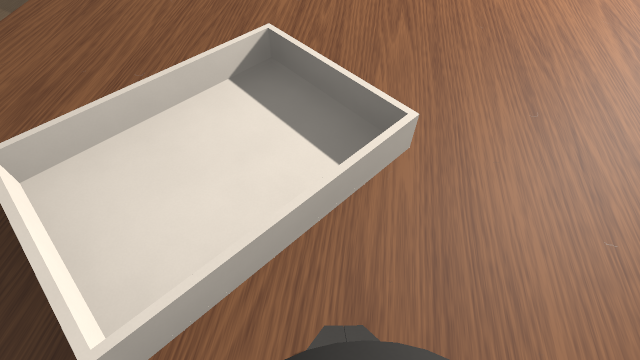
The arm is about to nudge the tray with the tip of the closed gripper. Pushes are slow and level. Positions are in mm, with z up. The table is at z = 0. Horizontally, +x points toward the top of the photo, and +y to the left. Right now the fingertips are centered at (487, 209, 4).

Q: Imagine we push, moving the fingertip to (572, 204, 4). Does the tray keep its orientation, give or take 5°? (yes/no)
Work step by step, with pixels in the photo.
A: The push goes from (343, 333) to (345, 161).
In the photo, it goes mostly up.
The center of mass is at (218, 157).
The push's line passes right of the center of mass.
Pushing up, right of the center of mass, turns it counterclockwise.
Answer: no
